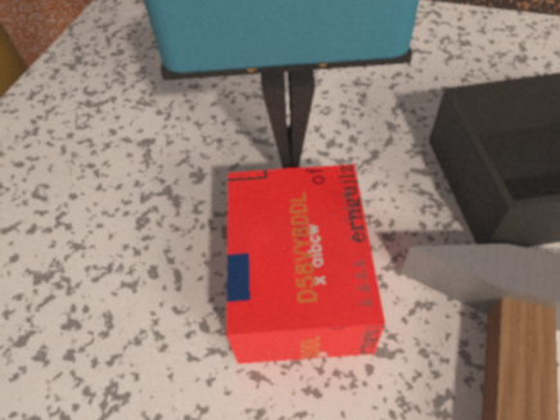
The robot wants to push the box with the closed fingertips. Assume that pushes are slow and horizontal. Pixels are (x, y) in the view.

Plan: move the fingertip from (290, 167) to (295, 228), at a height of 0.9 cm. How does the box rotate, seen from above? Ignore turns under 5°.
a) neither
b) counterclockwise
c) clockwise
a
